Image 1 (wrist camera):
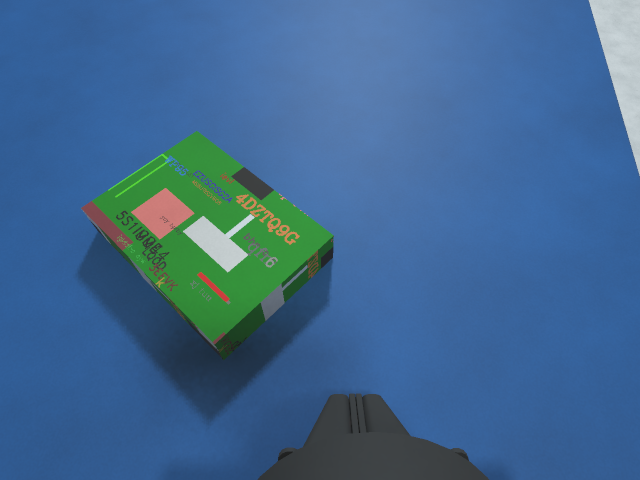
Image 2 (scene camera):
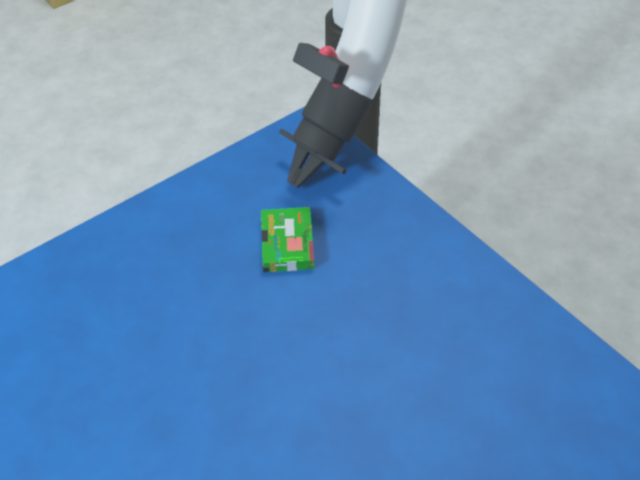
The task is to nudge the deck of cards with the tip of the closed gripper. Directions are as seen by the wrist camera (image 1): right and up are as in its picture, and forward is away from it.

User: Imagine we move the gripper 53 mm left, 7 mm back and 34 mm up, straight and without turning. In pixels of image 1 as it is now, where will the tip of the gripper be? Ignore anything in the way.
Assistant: (186, 300)

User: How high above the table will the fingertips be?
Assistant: 34 mm

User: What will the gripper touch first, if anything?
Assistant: Nothing

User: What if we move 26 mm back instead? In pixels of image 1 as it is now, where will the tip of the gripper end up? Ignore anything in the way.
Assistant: (362, 436)

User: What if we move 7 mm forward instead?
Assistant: (353, 395)

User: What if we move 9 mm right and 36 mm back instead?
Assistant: (401, 454)
